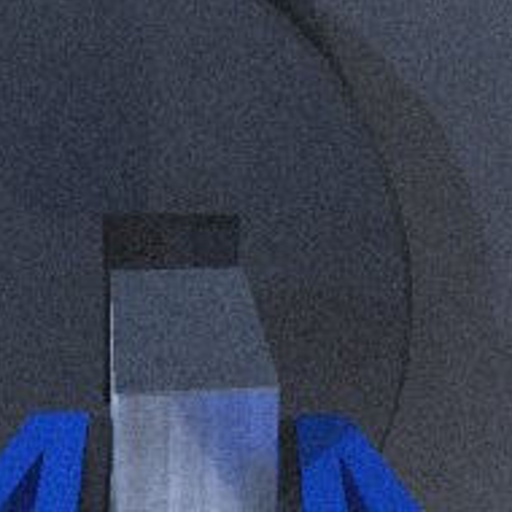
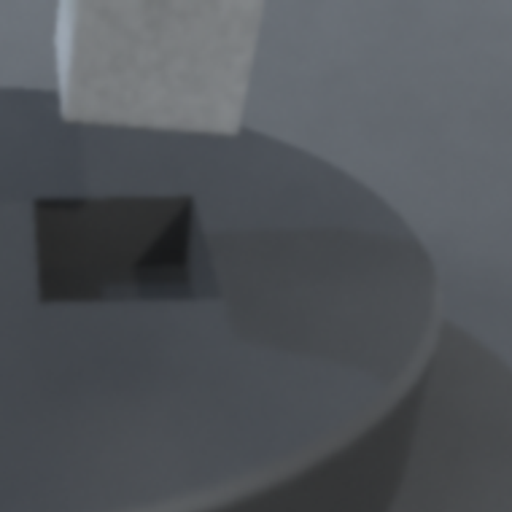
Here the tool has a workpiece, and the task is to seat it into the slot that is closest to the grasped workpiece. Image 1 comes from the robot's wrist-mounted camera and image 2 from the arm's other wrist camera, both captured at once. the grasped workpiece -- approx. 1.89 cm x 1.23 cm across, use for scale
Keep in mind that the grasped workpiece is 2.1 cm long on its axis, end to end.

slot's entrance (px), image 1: (171, 310)
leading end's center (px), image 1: (176, 366)
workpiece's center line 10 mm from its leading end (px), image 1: (185, 429)
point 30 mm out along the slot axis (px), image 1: (162, 501)
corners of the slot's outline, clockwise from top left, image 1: (102, 213), (239, 214), (238, 406), (104, 404)
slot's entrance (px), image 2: (121, 245)
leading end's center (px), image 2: (139, 88)
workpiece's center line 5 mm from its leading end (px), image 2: (151, 11)
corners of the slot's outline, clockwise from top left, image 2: (33, 198), (193, 195), (223, 299), (39, 302)
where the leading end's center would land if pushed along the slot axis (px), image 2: (129, 243)
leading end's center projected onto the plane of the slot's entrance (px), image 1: (178, 306)
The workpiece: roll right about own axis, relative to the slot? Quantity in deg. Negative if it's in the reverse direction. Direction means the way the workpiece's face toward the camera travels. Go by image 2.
0
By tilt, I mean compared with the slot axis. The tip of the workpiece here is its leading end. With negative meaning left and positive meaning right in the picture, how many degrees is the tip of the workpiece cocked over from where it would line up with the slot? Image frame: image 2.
-5°
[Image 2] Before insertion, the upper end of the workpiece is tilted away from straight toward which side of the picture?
Right
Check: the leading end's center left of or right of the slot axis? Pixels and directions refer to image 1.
right
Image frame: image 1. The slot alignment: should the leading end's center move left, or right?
left
